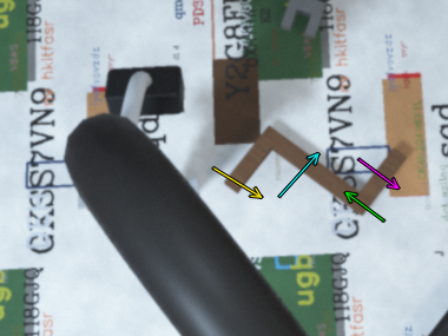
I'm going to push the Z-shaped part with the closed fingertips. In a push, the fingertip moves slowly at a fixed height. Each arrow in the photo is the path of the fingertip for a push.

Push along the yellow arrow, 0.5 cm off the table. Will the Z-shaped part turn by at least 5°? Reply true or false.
true
